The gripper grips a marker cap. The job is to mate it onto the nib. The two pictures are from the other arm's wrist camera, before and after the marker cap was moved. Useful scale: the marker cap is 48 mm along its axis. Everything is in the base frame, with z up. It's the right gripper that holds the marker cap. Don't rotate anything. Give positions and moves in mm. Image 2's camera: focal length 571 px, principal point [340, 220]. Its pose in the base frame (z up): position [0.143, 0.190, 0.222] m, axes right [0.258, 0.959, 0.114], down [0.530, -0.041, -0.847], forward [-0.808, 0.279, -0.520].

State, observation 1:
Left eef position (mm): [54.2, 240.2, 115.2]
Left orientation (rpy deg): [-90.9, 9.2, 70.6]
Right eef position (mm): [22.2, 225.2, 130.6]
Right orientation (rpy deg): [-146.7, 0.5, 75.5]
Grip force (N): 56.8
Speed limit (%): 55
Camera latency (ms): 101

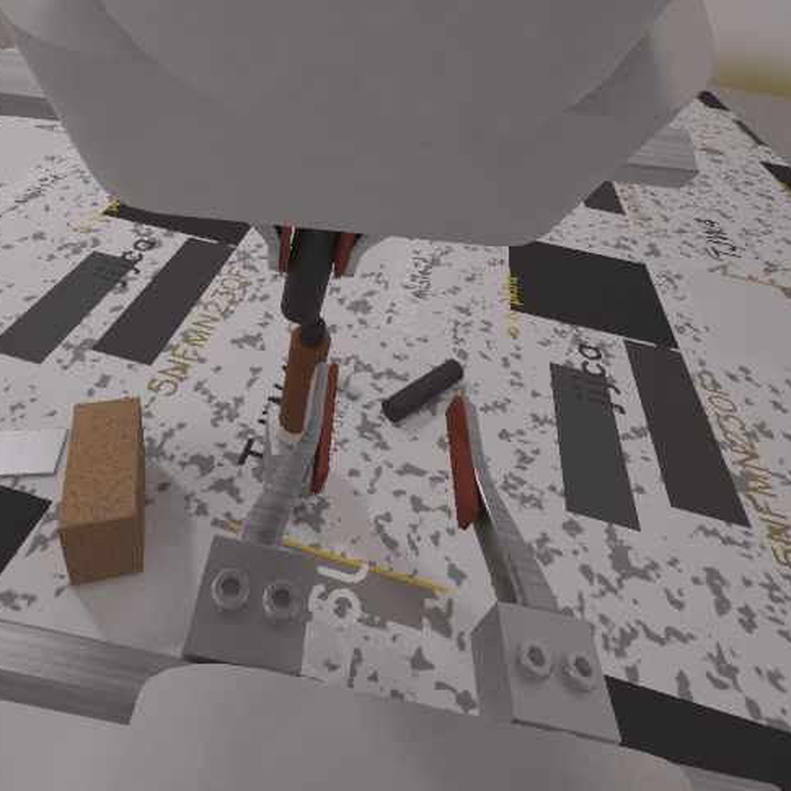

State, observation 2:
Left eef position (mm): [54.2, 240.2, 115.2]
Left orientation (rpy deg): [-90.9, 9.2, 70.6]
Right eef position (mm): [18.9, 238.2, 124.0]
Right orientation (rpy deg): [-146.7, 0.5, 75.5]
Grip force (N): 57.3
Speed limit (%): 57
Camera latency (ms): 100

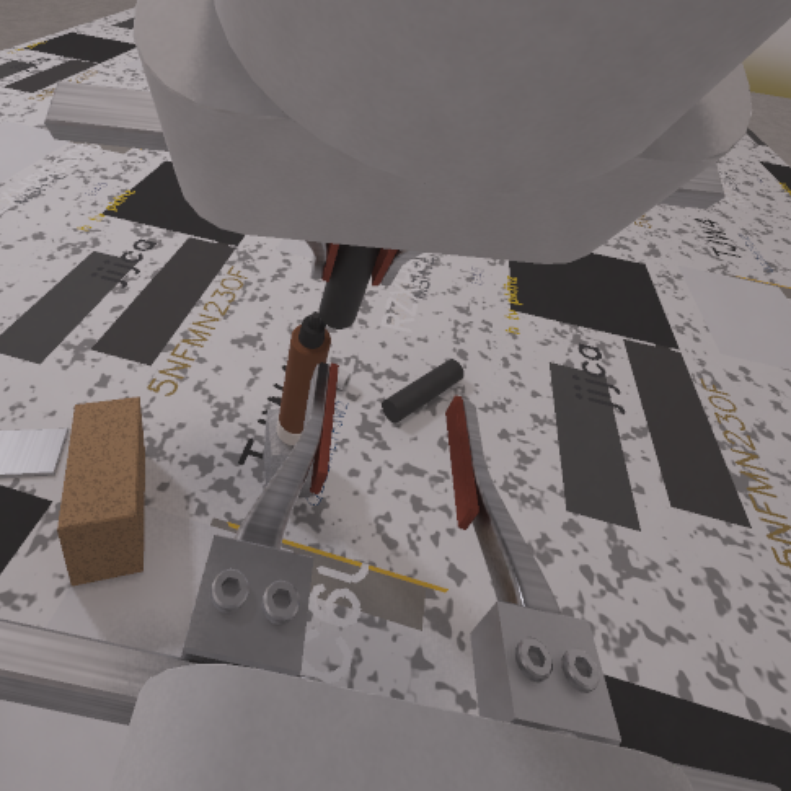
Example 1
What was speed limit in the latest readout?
57%

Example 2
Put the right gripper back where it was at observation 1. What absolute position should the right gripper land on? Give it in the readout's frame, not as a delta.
[22.2, 225.2, 130.6]

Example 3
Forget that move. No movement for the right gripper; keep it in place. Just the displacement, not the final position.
[0.0, 0.0, 0.0]
